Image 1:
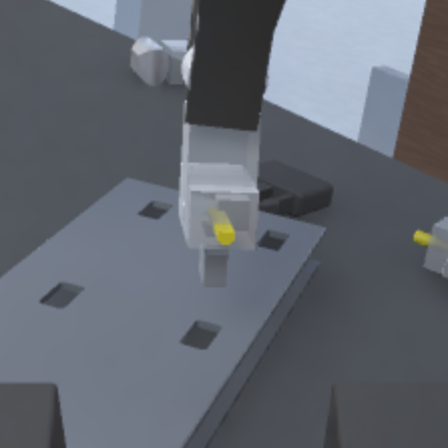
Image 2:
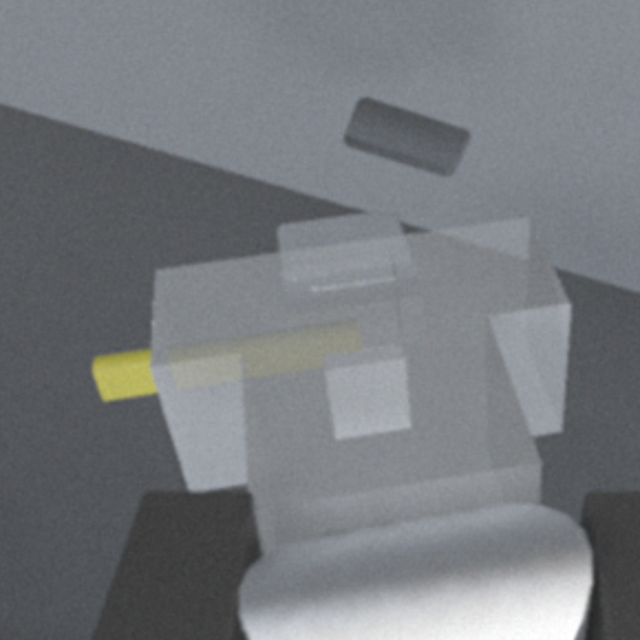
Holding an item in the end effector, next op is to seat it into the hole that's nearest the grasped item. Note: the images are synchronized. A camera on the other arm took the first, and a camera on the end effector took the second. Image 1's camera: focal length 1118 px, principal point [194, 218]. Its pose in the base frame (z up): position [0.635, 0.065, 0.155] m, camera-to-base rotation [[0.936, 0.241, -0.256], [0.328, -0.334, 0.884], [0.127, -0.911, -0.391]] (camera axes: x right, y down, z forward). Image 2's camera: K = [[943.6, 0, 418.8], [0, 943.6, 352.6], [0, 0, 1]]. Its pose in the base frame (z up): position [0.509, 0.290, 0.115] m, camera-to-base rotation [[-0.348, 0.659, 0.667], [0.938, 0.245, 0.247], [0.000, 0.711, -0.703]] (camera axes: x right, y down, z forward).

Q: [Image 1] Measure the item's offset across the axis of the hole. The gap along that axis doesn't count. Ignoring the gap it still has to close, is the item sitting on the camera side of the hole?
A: Yes
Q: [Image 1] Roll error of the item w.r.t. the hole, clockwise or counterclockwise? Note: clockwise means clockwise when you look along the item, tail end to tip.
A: Counterclockwise
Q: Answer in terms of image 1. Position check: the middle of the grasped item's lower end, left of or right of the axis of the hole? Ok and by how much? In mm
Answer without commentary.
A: Right, 0.7 mm
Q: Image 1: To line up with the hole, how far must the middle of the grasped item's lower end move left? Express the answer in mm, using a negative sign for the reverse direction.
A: 0.7
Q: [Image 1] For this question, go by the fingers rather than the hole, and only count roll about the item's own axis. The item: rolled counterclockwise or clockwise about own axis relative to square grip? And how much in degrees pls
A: Counterclockwise, 3°
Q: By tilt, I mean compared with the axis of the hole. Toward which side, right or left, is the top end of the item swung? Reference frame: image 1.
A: left
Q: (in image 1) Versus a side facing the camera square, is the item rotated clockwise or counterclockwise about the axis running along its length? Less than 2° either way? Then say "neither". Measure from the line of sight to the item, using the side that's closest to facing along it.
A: Counterclockwise
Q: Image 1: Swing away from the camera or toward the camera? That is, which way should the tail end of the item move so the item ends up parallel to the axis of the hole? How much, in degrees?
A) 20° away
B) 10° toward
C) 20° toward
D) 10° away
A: B
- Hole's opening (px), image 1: [201, 334]
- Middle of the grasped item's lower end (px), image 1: [212, 279]
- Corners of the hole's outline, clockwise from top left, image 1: [197, 319], [223, 326], [205, 351], [178, 343]
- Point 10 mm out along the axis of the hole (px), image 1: [206, 300]
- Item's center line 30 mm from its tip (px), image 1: [218, 159]
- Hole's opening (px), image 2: [407, 138]
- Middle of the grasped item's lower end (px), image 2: [339, 237]
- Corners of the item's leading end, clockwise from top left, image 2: [279, 224], [394, 209], [397, 249], [286, 265]
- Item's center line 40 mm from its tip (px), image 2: [398, 529]
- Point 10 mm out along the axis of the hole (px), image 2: [406, 186]
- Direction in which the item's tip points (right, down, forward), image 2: [-0.18, -0.65, 0.74]
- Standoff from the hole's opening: 19.5 mm
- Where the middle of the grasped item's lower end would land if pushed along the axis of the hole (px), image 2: [349, 138]
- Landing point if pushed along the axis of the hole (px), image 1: [201, 348]
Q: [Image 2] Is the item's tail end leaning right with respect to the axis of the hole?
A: Yes
